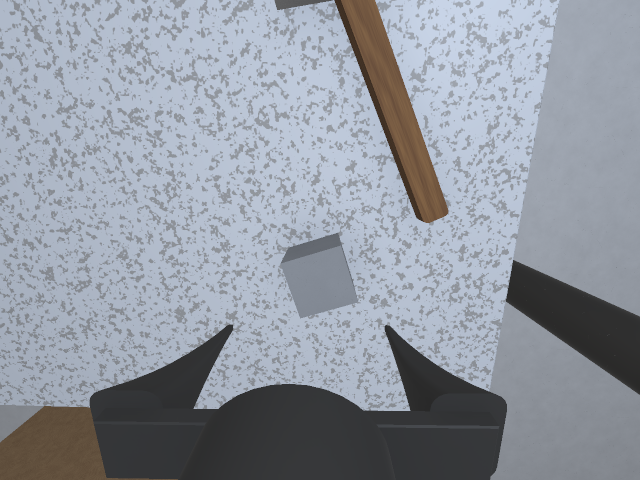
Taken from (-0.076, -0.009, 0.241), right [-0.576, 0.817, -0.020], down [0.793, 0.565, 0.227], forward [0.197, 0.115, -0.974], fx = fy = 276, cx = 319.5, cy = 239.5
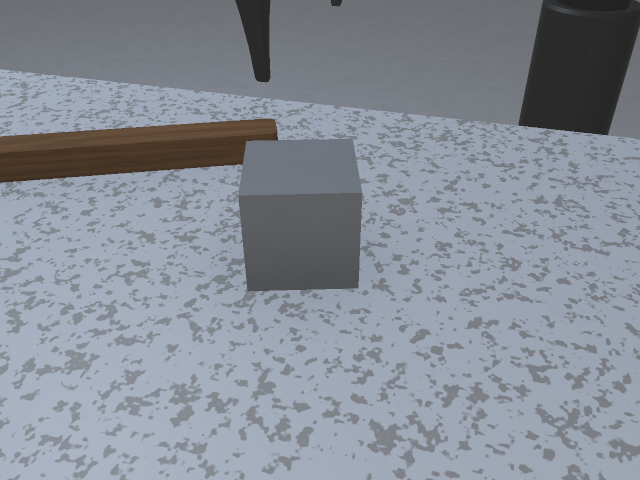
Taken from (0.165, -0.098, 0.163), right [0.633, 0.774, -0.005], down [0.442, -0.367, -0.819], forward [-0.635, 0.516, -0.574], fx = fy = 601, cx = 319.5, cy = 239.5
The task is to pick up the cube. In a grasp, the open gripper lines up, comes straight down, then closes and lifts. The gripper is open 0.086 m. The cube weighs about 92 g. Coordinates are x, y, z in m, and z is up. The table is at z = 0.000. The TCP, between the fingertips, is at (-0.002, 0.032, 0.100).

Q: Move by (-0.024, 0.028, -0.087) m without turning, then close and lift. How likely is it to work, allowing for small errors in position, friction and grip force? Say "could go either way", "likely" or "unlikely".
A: unlikely
